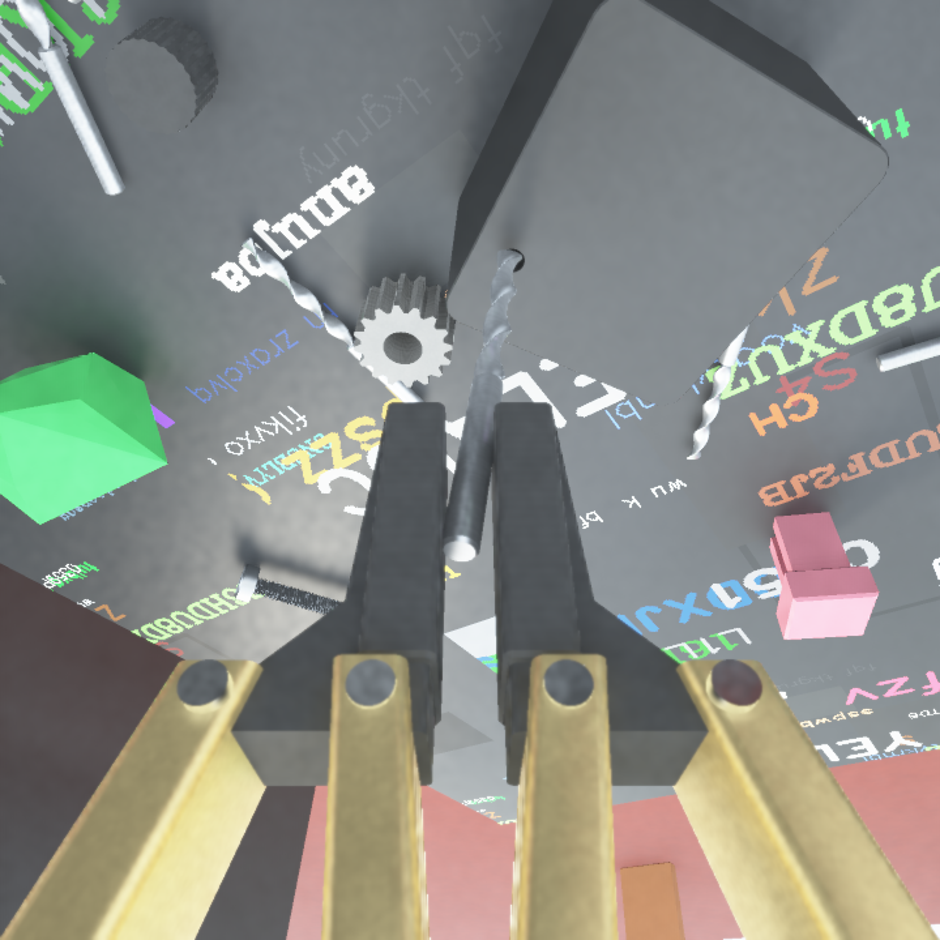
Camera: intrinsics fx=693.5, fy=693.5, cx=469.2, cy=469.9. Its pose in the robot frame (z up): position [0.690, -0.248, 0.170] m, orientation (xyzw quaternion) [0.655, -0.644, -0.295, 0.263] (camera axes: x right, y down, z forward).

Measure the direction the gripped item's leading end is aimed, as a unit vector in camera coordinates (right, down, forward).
[0.12, -0.71, 0.69]
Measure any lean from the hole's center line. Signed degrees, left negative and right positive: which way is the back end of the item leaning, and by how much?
-4°
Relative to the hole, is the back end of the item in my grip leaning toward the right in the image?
No
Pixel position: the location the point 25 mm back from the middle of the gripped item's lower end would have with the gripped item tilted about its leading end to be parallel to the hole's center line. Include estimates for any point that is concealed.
(508, 331)
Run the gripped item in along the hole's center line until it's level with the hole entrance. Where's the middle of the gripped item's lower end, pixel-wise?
(509, 250)
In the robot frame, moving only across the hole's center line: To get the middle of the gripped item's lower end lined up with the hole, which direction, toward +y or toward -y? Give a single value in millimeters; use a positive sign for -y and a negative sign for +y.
0.4
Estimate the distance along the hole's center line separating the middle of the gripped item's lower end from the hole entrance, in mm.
1.9
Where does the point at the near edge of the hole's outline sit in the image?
(511, 248)
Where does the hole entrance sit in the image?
(511, 260)
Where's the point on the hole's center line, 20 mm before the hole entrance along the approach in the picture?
(510, 319)
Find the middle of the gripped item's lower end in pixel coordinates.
(509, 255)
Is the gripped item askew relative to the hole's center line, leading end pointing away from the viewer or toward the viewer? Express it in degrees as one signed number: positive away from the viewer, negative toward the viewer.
1
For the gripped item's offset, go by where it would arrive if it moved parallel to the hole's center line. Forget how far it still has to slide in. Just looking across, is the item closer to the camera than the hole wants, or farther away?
closer
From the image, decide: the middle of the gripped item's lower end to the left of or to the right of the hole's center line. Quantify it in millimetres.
0.4 mm left
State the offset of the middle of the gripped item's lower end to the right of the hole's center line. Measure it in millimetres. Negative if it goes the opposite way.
-0.4
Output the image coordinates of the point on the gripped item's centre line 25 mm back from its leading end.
(497, 328)
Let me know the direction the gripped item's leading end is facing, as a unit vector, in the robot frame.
[-0.01, -0.08, -1.00]
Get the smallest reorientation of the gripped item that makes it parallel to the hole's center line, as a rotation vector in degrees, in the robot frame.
[4, -1, 0]
